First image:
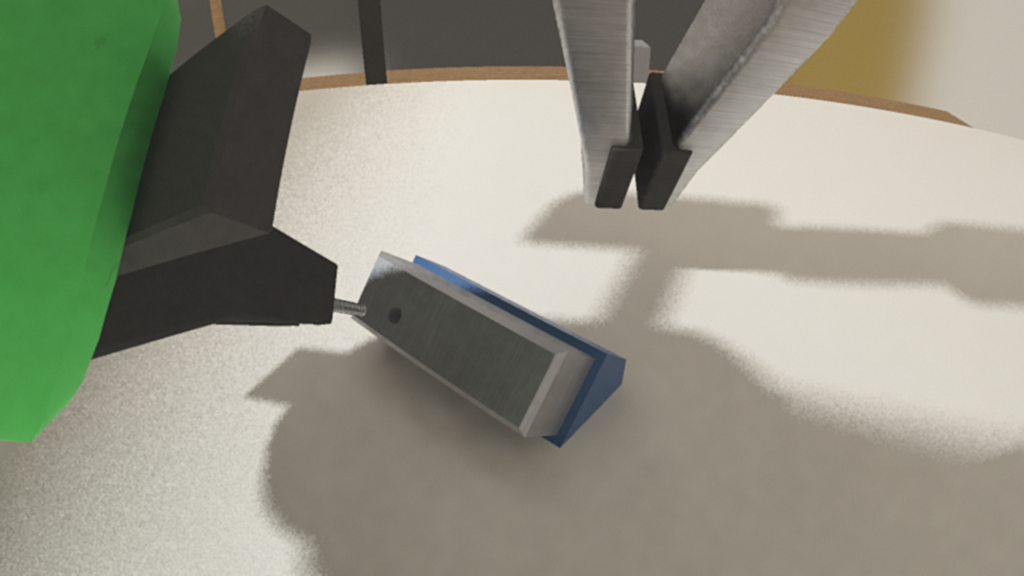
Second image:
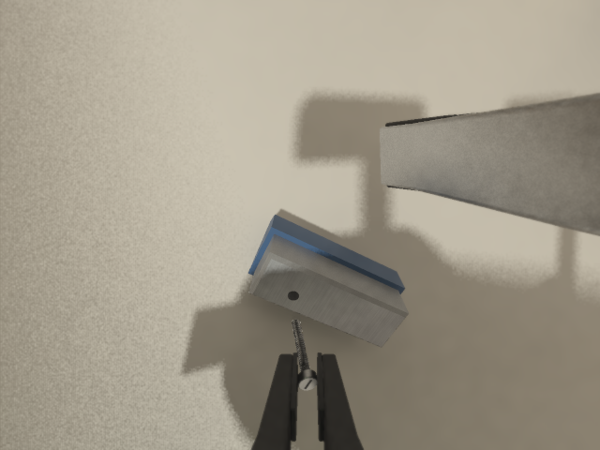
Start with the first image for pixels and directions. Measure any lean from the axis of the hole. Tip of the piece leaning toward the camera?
No

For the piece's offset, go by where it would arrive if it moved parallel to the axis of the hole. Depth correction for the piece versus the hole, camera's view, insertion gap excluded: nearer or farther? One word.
farther

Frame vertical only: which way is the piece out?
Toward the bottom

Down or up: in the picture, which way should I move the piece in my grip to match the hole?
up

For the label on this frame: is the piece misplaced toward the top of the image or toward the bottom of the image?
Bottom
